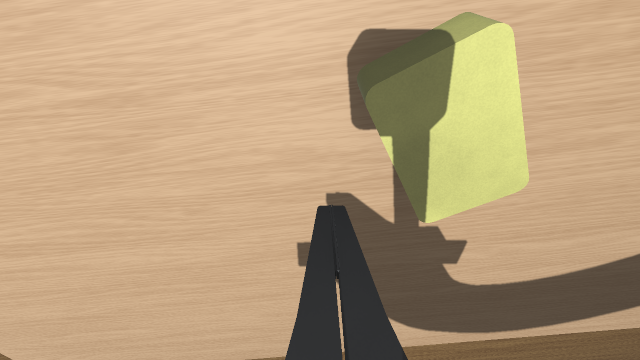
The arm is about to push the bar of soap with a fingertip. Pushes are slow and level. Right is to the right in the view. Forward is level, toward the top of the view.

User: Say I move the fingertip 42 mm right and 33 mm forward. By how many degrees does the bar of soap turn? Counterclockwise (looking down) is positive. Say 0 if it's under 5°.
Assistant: 0

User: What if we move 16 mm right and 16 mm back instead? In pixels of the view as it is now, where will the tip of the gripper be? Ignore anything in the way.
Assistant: (360, 229)
